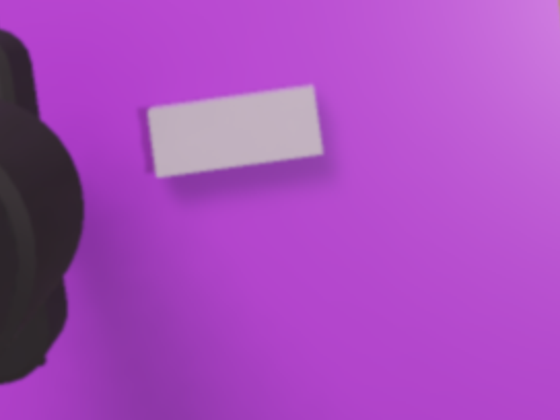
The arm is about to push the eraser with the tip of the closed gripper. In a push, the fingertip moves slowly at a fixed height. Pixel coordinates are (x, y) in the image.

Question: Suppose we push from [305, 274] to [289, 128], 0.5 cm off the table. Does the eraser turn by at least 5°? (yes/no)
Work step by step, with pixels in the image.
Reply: In the image, it goes mostly up.
The center of mass is at [236, 130].
The push's line passes right of the center of mass.
Pushing up, right of the center of mass, turns it counterclockwise.
Answer: yes
